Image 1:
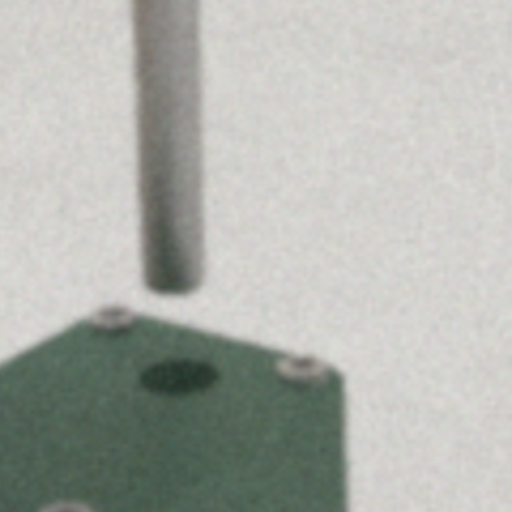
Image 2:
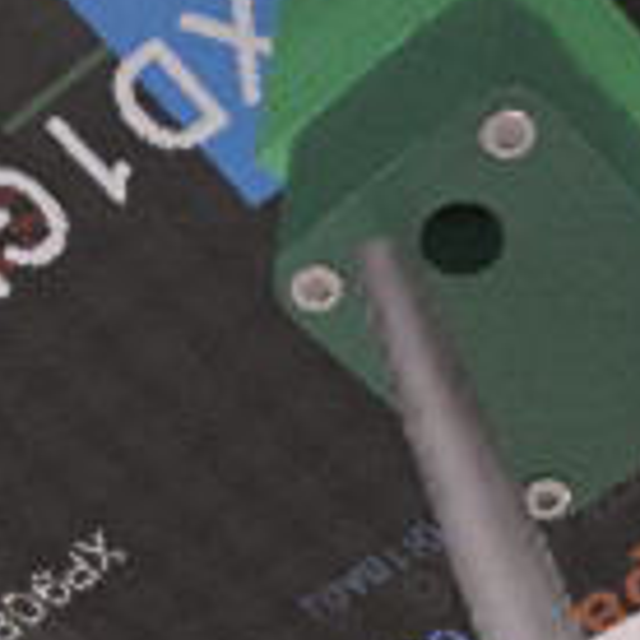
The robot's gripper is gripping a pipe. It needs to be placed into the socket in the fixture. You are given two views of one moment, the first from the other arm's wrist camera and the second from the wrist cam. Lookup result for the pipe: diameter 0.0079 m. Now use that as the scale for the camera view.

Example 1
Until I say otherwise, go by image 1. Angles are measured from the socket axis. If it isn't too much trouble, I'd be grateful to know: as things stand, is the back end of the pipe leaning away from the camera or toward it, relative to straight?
Toward
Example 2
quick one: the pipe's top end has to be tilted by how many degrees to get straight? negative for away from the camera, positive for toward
-9.1°
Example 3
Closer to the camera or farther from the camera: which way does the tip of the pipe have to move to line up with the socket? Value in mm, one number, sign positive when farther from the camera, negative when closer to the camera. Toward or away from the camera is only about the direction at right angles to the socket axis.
-8.7
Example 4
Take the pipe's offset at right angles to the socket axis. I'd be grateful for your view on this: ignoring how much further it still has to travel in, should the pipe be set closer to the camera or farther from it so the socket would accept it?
closer
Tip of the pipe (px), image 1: [173, 279]
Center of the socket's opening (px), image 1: [180, 377]
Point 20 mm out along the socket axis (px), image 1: [171, 218]
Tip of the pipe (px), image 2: [388, 267]
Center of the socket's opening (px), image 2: [462, 239]
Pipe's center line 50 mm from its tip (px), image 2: [496, 548]
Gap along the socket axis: 8.7 mm
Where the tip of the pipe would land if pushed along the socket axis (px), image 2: [387, 231]
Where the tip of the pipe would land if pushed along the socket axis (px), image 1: [177, 346]
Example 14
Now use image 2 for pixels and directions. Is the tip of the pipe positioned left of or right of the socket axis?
Left
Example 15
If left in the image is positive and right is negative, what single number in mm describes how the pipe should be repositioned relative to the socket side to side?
-8.5 mm
